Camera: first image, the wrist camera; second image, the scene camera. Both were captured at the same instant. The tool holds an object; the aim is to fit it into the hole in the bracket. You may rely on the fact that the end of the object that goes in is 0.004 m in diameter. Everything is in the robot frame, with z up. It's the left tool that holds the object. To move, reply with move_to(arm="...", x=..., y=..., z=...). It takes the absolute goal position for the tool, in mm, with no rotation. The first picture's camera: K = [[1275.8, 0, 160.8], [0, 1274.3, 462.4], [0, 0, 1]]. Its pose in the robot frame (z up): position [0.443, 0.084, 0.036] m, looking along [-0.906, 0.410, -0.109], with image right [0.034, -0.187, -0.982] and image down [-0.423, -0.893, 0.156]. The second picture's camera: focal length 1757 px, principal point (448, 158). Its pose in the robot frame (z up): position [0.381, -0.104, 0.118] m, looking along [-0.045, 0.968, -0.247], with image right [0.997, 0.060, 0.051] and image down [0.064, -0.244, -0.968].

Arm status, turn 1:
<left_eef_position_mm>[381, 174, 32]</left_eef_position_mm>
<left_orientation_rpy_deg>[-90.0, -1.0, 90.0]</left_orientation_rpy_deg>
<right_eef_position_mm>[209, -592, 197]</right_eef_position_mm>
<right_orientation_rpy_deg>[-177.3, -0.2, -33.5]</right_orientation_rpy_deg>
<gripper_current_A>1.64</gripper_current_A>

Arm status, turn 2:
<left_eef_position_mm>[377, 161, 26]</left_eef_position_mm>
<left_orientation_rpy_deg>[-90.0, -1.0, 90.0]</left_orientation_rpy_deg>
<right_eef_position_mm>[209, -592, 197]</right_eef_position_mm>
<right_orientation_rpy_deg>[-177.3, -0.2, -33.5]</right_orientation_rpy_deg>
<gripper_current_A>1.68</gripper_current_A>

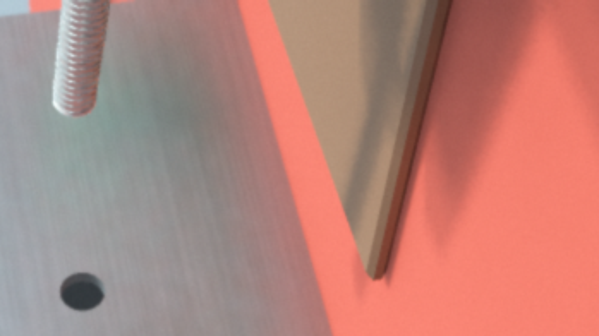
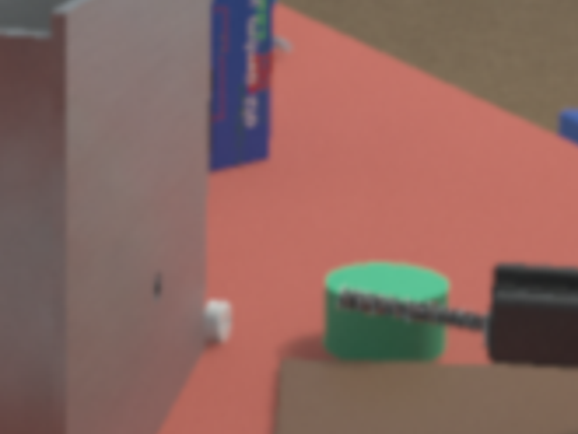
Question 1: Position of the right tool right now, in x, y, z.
[209, -592, 197]

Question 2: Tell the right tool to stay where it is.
move_to(arm="right", x=209, y=-592, z=197)

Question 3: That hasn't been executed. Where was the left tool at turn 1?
[381, 174, 32]
